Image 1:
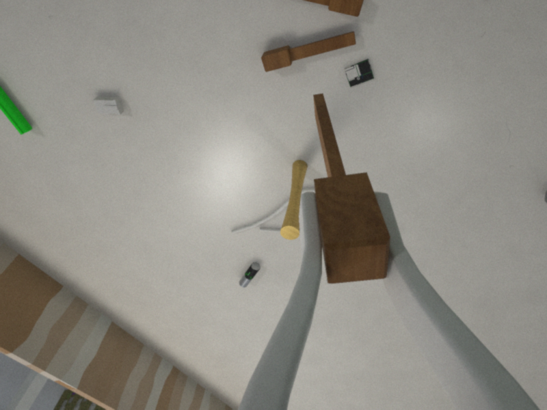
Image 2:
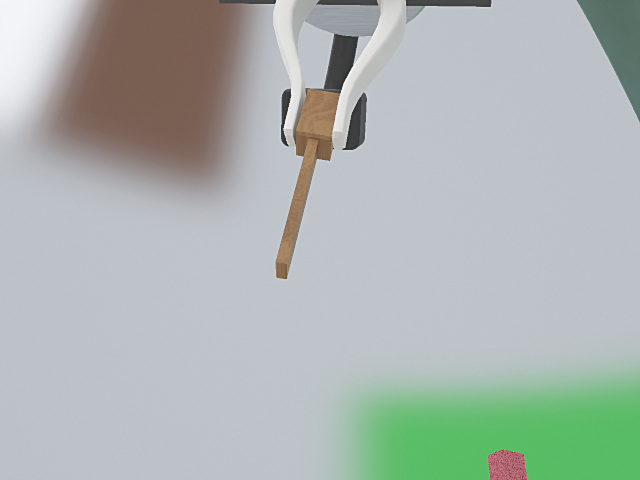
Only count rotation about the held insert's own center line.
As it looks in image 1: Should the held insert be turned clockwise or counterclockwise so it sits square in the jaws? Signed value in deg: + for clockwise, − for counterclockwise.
+9
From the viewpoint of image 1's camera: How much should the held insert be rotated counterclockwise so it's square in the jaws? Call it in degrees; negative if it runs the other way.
-9
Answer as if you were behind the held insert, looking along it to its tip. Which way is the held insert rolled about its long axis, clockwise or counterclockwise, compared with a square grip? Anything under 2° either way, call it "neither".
Counterclockwise
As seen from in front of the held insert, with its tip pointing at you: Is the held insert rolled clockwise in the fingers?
Yes
